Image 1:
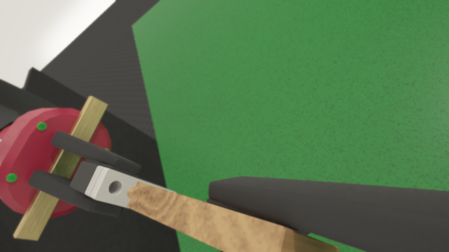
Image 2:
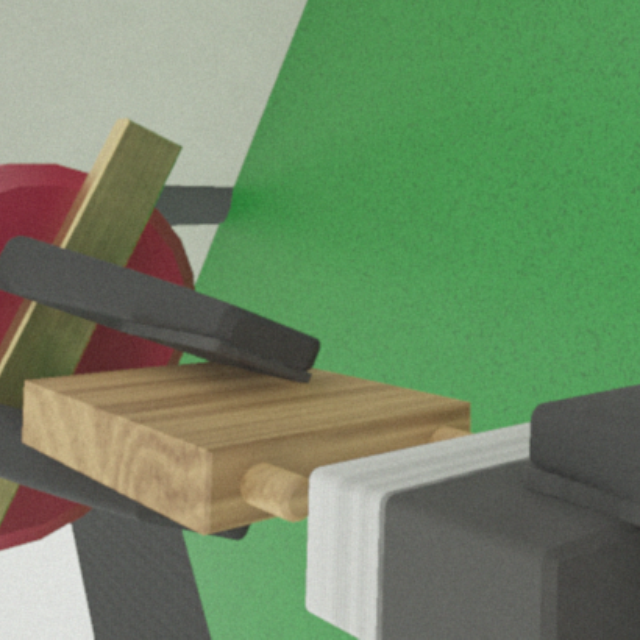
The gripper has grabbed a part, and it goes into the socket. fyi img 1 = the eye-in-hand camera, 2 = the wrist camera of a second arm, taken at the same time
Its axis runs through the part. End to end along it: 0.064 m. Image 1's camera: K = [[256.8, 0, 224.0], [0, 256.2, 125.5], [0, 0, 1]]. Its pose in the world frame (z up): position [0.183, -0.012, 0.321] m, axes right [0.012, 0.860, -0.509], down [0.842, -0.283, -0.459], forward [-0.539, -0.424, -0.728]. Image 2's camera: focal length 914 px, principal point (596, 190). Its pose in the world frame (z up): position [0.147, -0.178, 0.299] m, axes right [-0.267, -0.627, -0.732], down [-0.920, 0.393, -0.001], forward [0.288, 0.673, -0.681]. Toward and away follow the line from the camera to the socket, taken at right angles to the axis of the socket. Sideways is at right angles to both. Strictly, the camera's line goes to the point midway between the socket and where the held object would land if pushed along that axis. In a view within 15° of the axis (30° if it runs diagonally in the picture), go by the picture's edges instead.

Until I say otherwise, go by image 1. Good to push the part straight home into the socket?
Yes. It's lined up and straight, so slide it straight in.
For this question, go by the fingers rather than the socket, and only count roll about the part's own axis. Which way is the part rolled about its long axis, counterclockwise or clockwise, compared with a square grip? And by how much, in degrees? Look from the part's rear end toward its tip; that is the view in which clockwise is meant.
clockwise, 23°
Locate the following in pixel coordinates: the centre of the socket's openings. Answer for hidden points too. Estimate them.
(140, 195)
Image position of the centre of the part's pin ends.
(157, 200)
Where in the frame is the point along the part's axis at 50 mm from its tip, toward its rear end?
(263, 239)
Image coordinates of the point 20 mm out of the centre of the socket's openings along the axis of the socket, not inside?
(169, 206)
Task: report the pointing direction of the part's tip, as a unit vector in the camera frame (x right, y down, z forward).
[-0.74, -0.02, 0.67]
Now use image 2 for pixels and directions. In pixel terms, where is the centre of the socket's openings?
(471, 496)
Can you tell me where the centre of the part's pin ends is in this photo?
(403, 476)
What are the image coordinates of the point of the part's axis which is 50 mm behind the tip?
(191, 407)
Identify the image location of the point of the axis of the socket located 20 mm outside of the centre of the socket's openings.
(355, 458)
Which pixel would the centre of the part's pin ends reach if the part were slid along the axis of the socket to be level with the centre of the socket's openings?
(474, 499)
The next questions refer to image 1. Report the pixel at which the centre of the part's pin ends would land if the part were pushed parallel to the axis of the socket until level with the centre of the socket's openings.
(141, 194)
